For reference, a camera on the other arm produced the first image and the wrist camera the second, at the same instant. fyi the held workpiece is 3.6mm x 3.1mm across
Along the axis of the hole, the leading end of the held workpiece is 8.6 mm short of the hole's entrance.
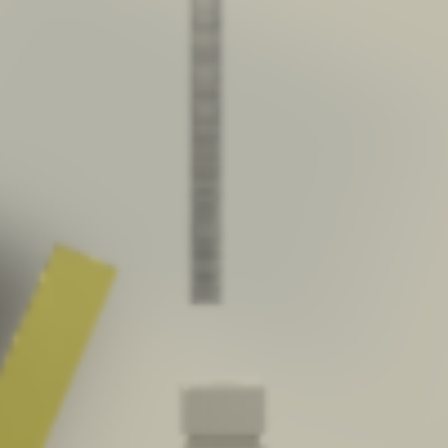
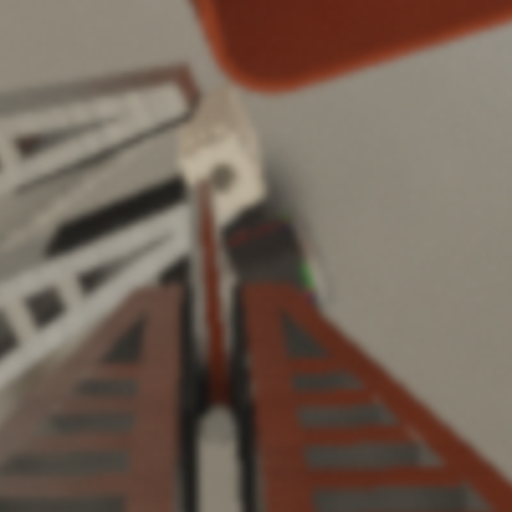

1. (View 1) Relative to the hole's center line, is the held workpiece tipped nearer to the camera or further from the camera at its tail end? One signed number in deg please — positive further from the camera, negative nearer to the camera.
1
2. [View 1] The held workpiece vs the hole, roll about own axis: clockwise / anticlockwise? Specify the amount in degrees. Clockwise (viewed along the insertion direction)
Can't tell exactly from this view: somewhere between 28° clockwise and 16° anticlockwise. A closer look or another angle would help.
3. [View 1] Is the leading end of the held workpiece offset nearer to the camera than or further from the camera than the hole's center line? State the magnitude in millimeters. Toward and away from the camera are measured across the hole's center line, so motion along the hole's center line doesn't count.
2 mm nearer
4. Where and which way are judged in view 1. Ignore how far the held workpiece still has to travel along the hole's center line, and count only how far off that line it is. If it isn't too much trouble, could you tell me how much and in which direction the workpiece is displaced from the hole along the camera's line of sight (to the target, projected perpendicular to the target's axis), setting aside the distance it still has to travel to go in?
2 mm toward the camera
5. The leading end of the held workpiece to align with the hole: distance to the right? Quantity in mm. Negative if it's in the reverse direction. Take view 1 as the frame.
2
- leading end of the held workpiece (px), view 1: (206, 305)
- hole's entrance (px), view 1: (223, 382)
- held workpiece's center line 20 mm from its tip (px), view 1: (206, 126)
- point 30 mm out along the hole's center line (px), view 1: (223, 115)
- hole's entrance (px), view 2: (222, 178)
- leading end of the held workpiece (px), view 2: (201, 189)
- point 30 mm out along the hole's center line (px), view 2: (227, 249)
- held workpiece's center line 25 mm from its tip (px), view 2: (205, 250)
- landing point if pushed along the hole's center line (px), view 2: (200, 171)
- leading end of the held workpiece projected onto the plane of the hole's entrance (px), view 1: (206, 383)
